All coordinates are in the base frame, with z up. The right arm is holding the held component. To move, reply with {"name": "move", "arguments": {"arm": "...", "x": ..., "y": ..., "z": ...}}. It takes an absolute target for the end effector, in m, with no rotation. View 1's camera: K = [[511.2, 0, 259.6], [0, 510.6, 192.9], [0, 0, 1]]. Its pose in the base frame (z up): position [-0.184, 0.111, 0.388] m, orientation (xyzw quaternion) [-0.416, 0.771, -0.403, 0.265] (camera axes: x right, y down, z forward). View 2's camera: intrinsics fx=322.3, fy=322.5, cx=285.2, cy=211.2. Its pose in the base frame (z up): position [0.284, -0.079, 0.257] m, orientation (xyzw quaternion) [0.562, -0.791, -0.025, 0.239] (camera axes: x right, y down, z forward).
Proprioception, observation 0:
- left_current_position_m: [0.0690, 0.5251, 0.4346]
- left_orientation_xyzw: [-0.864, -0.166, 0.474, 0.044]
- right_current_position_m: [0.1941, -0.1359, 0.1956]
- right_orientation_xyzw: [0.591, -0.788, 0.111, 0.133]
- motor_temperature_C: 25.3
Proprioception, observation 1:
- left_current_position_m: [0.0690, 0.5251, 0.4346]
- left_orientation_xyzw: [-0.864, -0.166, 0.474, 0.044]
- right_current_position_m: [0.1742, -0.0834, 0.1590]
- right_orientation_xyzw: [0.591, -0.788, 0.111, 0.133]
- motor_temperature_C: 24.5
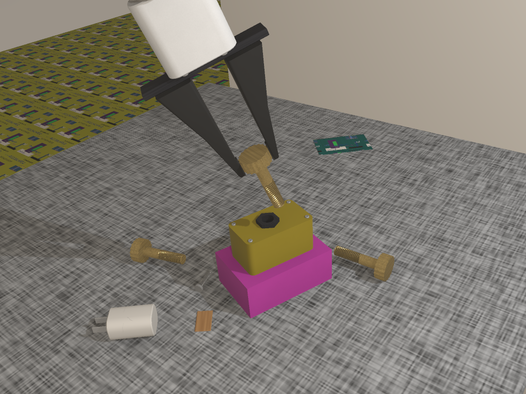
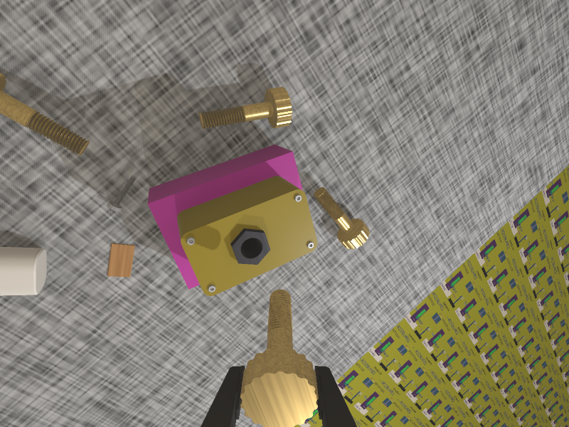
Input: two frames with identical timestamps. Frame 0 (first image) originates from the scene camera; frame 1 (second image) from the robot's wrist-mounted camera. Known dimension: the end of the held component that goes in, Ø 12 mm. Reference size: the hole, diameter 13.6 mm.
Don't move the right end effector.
{"name": "move", "arguments": {"arm": "right", "x": 0.1742, "y": -0.0834, "z": 0.1590}}
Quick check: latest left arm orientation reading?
[-0.864, -0.166, 0.474, 0.044]
